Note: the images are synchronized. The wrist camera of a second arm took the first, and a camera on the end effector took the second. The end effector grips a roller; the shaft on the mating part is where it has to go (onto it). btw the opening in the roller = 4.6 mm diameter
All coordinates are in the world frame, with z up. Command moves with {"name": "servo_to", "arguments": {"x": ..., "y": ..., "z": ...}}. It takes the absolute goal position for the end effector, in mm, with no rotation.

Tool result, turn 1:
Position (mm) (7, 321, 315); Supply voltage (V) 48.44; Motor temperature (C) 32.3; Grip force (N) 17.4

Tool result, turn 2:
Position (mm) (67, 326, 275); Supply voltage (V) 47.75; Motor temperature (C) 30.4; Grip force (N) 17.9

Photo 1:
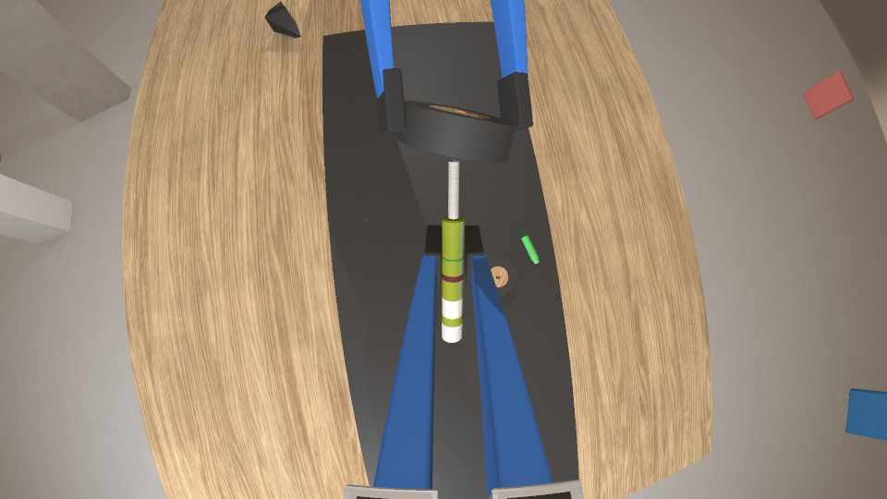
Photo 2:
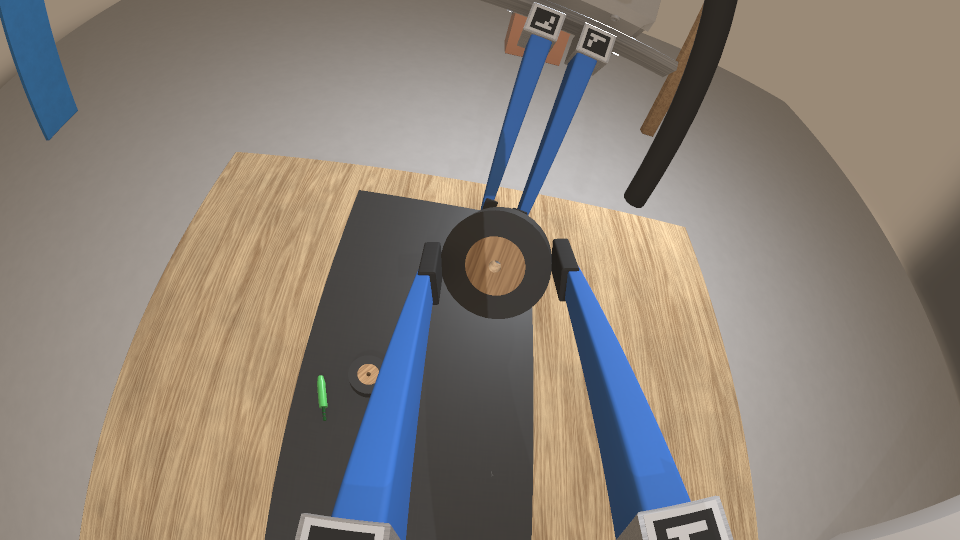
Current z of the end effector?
275 mm

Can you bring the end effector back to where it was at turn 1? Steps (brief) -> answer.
Now at (67, 326, 275)
Move by (-60, -5, 40)
x: 67 - 60 = 7
y: 326 - 5 = 321
z: 275 + 40 = 315
Answer: {"name": "servo_to", "arguments": {"x": 7, "y": 321, "z": 315}}
